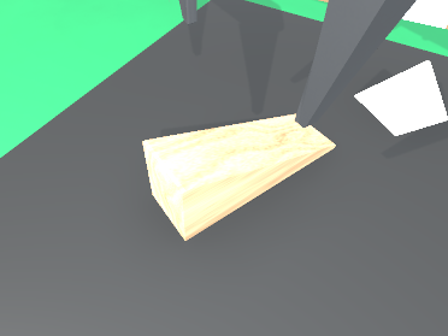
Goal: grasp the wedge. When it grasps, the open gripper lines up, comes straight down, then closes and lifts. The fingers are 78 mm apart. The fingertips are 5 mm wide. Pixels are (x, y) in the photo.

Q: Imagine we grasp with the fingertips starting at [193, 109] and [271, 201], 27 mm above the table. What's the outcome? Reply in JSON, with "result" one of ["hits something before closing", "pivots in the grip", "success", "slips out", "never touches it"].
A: {"result": "success"}
